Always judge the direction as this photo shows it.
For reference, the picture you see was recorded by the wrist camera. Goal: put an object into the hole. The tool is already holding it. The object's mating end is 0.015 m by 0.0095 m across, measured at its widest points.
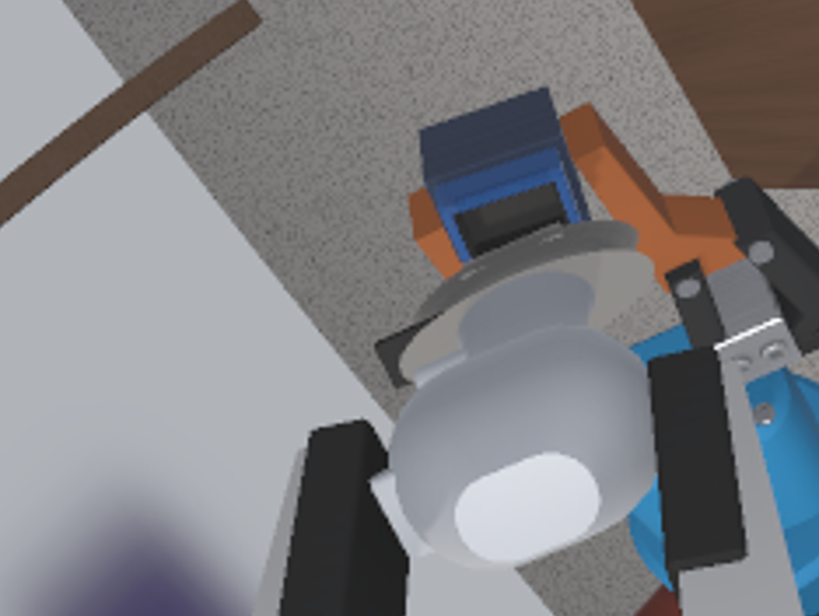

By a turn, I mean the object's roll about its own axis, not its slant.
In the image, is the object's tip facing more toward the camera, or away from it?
away

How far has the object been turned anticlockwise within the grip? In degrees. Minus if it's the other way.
9

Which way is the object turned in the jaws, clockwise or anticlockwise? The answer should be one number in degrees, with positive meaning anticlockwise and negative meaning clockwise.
9
